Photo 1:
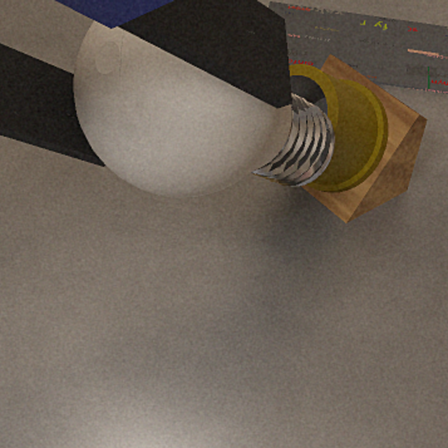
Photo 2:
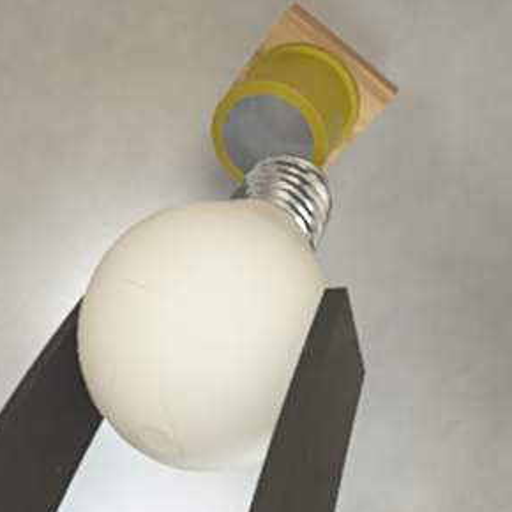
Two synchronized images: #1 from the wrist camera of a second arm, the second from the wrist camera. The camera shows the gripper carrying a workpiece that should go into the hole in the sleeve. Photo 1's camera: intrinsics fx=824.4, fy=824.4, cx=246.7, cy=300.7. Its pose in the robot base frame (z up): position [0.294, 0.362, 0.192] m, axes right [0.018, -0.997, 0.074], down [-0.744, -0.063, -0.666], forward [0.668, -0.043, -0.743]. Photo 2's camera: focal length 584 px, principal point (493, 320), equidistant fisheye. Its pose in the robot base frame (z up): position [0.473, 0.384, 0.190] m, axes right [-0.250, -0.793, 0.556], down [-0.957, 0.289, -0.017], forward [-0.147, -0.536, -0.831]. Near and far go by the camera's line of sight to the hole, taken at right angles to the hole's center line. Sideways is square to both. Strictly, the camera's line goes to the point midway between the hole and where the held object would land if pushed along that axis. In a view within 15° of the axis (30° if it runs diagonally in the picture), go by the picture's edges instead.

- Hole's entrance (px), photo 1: (290, 118)
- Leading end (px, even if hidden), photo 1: (299, 146)
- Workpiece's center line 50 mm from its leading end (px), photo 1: (199, 100)
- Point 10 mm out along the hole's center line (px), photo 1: (272, 111)
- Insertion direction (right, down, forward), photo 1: [0.58, 0.04, 0.81]
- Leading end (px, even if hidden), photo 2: (290, 195)
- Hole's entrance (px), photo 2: (266, 140)
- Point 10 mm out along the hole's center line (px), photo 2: (253, 156)
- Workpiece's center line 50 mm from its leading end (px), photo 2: (221, 312)
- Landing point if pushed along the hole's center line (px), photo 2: (299, 180)
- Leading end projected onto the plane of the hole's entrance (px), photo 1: (314, 151)
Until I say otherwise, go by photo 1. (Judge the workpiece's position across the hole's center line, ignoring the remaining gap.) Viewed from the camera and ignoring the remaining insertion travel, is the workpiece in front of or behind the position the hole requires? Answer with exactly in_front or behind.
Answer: in_front
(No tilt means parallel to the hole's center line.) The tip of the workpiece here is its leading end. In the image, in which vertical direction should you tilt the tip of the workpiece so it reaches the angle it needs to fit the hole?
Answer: Up
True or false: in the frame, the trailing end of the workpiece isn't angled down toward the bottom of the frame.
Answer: True
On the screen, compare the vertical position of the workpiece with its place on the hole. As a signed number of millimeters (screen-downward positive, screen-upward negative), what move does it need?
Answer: -7.1 mm
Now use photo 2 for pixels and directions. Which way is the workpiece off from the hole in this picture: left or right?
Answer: right
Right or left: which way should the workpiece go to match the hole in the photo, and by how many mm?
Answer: Left, 14.3 mm
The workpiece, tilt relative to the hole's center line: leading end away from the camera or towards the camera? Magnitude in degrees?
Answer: Away, 3 deg
